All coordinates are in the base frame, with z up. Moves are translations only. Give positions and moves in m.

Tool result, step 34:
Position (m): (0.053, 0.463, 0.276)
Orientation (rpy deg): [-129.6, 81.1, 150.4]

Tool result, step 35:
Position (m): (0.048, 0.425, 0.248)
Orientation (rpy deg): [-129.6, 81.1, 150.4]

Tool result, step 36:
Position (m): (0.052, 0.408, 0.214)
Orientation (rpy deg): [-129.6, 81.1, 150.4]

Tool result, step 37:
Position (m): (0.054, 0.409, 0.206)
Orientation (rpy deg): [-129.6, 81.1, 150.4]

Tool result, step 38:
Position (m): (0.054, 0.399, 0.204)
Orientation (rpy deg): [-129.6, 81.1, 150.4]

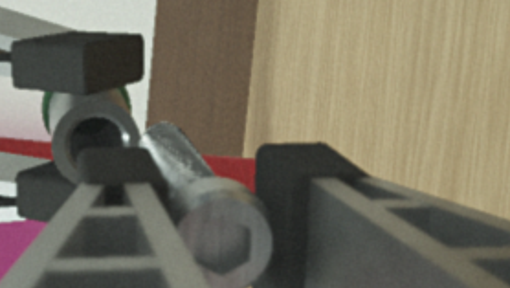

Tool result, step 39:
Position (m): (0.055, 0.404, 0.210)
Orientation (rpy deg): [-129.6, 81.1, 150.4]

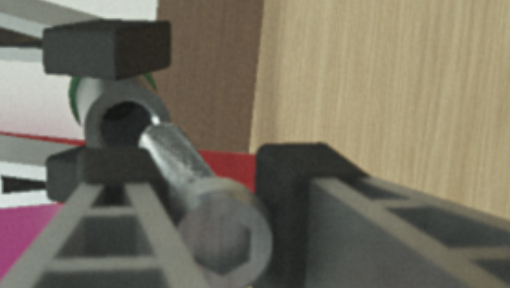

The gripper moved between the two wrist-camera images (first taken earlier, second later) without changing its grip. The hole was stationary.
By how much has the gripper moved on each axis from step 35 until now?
(0.007, -0.021, -0.038)
